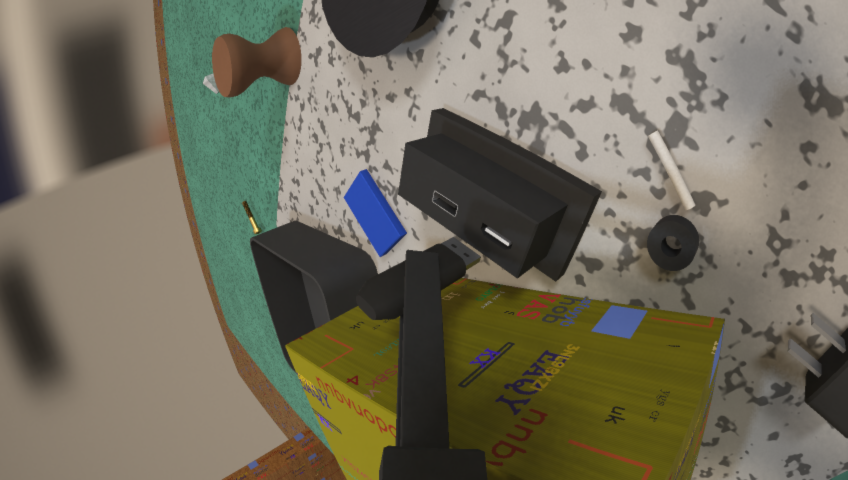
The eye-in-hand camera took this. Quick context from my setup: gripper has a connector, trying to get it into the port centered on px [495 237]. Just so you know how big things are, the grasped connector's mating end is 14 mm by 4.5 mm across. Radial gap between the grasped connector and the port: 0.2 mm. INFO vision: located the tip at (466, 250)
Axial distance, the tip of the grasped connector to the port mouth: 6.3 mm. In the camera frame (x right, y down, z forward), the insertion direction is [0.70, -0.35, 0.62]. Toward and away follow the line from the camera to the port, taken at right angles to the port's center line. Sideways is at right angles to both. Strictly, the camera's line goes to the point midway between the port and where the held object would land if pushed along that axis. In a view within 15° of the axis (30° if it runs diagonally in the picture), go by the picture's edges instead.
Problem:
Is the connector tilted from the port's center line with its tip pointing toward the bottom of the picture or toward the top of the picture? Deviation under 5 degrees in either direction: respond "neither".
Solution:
neither
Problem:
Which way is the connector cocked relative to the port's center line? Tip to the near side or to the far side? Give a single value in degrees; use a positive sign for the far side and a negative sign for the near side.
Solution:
0.0
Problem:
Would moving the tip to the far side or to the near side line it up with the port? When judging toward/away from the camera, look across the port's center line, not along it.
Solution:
near side
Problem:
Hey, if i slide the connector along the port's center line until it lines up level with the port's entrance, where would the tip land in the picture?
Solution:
(476, 244)
